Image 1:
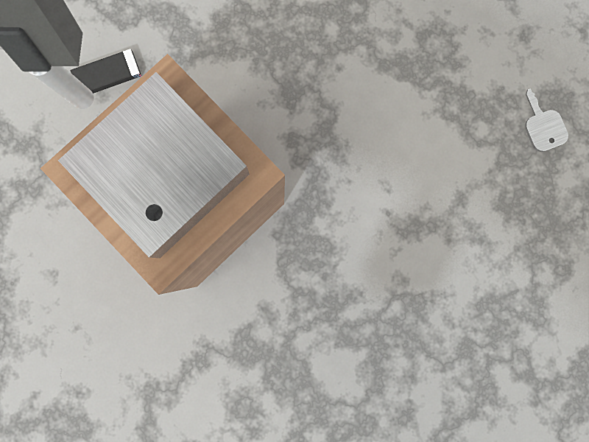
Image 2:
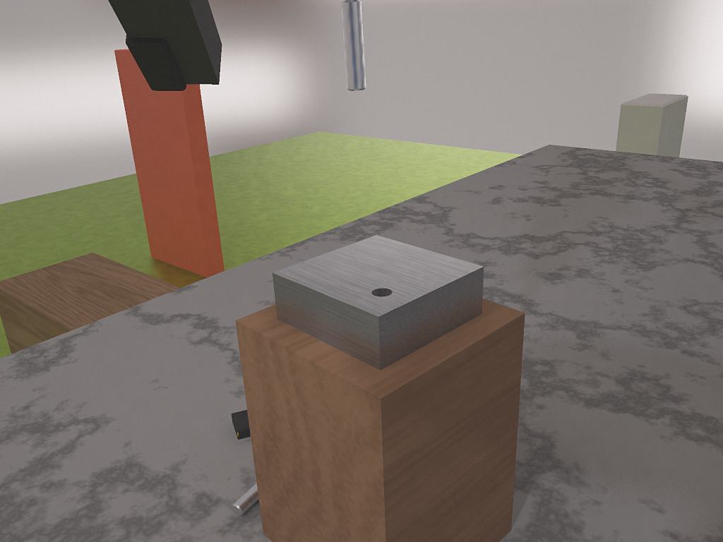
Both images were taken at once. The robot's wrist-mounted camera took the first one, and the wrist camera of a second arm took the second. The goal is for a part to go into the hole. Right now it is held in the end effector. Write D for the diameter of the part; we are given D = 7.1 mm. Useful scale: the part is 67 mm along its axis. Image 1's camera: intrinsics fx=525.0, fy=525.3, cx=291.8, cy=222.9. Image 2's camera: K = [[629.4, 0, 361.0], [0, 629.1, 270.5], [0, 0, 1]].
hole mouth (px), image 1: (154, 212)
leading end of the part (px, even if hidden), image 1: (83, 98)
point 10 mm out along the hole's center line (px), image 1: (148, 210)
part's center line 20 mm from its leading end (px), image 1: (54, 75)
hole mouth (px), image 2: (381, 292)
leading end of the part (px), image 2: (356, 89)
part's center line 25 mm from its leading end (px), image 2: (351, 16)
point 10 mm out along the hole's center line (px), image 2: (381, 266)
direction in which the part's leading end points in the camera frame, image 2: [0.06, 0.92, 0.38]
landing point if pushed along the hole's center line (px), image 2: (364, 263)
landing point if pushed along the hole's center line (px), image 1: (141, 148)
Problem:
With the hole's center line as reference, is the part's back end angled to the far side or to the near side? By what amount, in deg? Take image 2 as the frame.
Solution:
0°
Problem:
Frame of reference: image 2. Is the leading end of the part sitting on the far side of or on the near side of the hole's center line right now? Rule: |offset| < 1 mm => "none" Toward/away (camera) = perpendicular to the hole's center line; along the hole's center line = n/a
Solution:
far side
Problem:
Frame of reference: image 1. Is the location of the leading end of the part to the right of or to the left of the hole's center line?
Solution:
left
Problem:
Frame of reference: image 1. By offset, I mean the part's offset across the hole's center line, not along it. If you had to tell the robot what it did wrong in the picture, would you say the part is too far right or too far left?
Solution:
I'd say it's too far left.
